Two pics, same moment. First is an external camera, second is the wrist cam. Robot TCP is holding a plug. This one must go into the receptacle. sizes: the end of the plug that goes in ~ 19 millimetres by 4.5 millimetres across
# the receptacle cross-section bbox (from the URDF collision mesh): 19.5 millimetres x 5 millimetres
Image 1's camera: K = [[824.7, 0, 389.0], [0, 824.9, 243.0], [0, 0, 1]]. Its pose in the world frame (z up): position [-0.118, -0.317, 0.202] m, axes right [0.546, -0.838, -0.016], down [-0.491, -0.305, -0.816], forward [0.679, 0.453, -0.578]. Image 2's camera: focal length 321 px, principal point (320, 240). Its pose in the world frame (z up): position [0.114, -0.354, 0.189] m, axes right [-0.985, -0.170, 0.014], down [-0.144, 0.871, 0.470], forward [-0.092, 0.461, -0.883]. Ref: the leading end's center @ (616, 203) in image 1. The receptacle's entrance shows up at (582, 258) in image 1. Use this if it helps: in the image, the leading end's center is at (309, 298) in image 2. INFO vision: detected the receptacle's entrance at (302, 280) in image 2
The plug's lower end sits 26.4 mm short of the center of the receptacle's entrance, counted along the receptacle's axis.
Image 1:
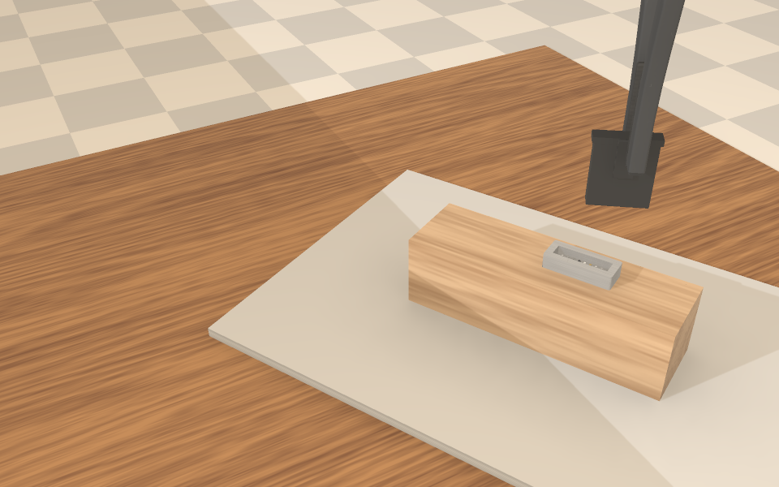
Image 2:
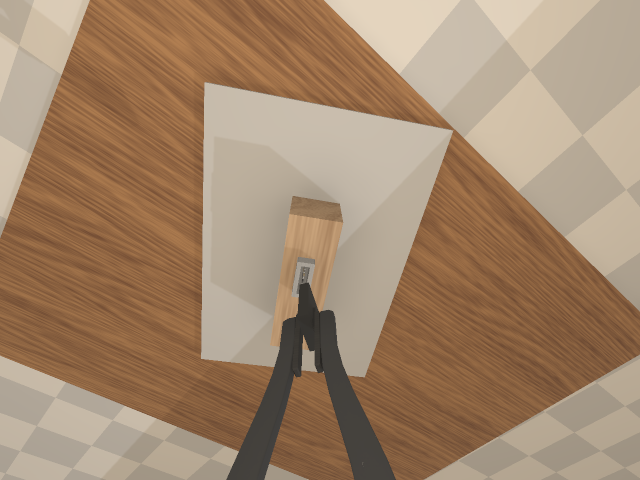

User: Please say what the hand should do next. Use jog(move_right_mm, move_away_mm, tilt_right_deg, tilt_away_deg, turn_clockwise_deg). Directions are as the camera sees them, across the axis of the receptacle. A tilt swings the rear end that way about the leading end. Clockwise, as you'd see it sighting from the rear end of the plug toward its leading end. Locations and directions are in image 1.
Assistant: jog(-7.8, 5.3, 0, 0, 25)
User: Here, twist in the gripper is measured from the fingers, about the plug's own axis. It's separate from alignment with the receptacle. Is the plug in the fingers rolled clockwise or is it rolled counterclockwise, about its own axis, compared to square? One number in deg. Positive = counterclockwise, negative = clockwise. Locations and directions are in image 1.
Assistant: 0.0
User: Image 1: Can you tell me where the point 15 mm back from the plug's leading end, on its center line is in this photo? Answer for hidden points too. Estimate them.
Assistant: (623, 161)
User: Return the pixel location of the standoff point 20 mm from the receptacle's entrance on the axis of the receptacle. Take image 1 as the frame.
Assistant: (590, 208)
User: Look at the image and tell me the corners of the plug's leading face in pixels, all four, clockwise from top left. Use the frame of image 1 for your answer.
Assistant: (584, 197), (647, 201), (648, 209), (585, 205)
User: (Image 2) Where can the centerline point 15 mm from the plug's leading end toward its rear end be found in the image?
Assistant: (309, 319)
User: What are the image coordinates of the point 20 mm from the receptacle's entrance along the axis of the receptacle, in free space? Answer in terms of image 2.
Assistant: (301, 303)
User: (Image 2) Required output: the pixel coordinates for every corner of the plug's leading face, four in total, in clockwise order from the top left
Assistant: (299, 284), (308, 281), (319, 311), (310, 313)
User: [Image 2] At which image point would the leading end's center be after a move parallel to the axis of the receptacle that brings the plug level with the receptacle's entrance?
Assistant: (310, 268)
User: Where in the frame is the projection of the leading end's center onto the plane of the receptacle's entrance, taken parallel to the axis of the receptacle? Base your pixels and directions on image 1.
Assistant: (604, 270)
